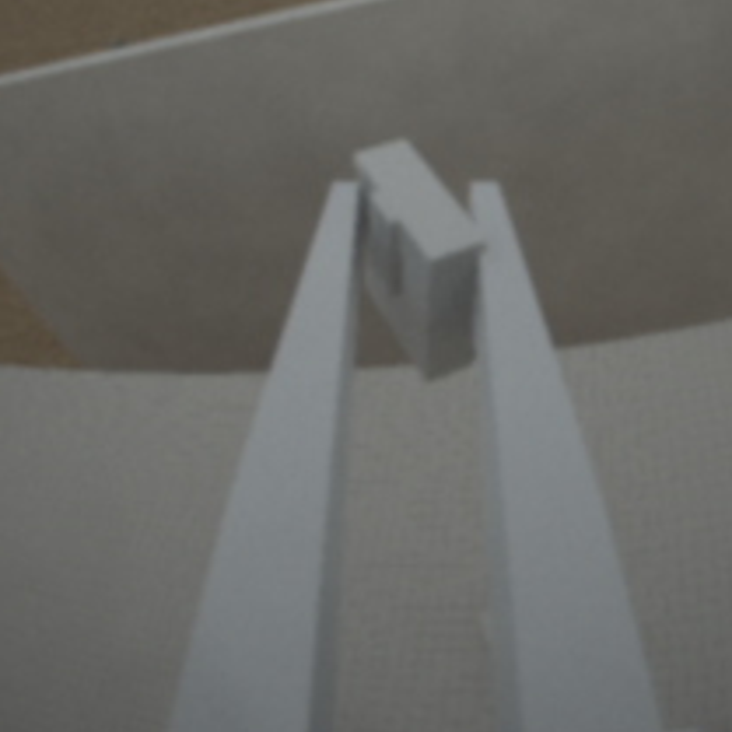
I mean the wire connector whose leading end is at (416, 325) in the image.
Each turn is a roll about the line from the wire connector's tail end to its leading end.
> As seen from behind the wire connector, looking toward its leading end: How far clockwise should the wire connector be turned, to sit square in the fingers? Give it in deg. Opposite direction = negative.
+26.1
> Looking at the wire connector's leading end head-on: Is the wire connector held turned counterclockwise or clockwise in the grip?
Clockwise
